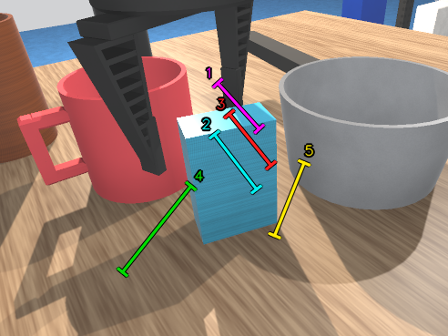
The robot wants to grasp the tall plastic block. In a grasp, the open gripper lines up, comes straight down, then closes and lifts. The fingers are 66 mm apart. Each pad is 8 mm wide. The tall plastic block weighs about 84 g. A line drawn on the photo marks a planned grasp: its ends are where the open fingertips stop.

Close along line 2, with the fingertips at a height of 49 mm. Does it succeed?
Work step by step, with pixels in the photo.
Open fingertips: (214, 134) and (256, 189)
Way in: clear.
The fingers overlap it by 26 mm from their tips.
Width at the pads: 25 mm
Once gripped, the pads press on it head-on.
Weight: about 84 g
Center of mass: (231, 174), 2 mm horizontally from the middle of where it's gripped
The pads can hold that.
Answer: Yes
